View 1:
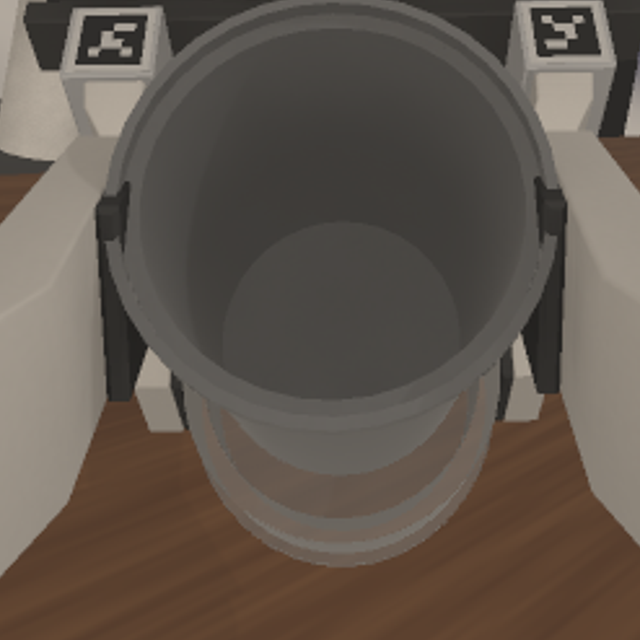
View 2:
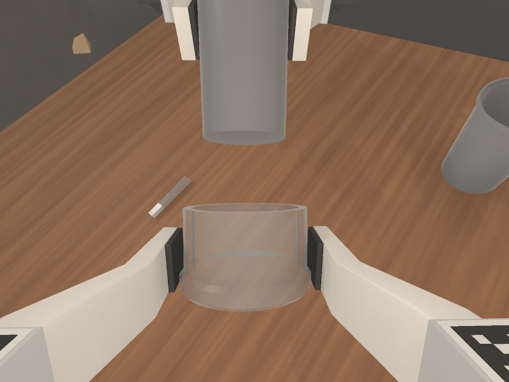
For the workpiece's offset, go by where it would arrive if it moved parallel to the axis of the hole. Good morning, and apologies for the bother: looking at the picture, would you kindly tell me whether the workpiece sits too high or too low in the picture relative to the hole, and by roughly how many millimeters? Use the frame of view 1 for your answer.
Too low, by 1.9 mm

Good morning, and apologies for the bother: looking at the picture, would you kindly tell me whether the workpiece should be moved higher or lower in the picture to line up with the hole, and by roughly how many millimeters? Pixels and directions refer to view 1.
Higher, by 1.9 mm

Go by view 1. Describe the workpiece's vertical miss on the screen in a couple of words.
Too far down
